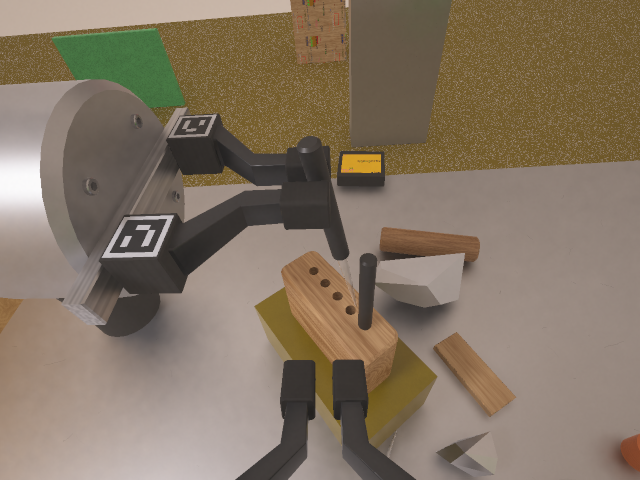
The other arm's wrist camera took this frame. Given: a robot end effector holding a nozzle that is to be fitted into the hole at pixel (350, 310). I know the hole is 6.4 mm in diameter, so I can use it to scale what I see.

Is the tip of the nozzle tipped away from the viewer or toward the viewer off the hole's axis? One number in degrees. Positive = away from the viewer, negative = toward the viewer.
5
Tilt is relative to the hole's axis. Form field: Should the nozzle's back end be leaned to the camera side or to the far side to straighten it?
The back end should be leaned 5° to the far side.
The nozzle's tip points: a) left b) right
b
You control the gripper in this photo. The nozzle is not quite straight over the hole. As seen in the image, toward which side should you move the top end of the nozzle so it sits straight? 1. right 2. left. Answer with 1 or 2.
1
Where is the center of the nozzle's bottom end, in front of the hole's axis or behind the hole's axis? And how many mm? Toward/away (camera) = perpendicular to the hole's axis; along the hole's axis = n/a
In front, 3.8 mm
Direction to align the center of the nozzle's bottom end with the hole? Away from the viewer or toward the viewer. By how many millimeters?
Away, 3.8 mm
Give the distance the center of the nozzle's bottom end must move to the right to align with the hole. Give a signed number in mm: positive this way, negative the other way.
-3.1
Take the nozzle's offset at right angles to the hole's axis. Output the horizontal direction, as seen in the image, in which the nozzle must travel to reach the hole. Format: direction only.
left
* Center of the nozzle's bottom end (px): (356, 305)
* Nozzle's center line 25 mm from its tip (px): (349, 283)
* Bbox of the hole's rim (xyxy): [345, 305, 356, 314]
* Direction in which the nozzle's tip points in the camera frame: [0.21, 0.59, 0.78]
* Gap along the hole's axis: 11.3 mm
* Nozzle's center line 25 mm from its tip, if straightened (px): (356, 279)
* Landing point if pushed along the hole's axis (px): (355, 315)
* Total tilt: 9°
